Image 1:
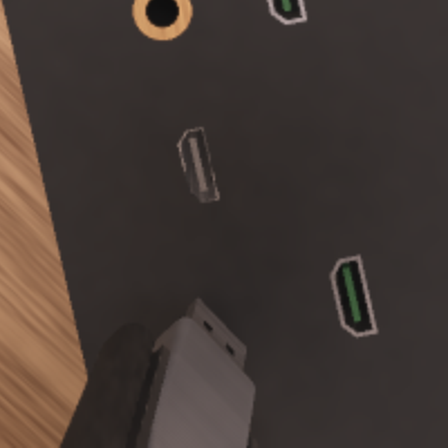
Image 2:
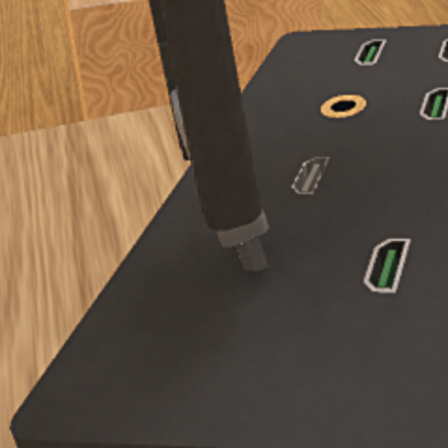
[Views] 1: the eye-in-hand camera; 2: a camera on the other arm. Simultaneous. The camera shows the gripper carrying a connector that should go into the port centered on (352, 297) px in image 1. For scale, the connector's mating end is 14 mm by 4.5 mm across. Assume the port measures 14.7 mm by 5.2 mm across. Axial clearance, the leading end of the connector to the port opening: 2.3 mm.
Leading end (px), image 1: [215, 328]
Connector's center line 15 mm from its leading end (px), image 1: [198, 390]
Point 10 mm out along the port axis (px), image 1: [357, 330]
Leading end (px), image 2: [250, 252]
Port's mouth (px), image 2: [386, 264]
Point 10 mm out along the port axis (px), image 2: [379, 222]
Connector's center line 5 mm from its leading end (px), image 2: [243, 233]
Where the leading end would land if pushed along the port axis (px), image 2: [252, 261]
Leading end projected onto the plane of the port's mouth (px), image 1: [216, 320]
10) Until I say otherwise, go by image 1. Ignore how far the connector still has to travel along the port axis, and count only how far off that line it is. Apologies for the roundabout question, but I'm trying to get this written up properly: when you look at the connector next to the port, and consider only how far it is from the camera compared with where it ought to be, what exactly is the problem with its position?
It's too far from the camera
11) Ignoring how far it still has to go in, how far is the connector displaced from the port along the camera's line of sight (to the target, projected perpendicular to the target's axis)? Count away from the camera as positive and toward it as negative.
+6.1 mm
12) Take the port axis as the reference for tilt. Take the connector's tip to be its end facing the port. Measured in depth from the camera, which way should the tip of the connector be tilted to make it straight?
Away from the camera
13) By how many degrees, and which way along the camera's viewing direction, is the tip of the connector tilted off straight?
4° toward the camera
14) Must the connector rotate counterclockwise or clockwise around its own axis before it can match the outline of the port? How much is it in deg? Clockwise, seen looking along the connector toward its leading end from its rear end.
32 degrees clockwise
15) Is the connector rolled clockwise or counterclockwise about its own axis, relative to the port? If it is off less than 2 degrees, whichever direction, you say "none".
Counterclockwise
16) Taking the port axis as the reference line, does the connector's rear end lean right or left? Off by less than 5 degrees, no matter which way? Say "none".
none
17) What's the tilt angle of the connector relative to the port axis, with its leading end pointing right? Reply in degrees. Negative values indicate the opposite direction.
4
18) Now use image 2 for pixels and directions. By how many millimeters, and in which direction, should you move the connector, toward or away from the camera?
11.3 mm toward the camera
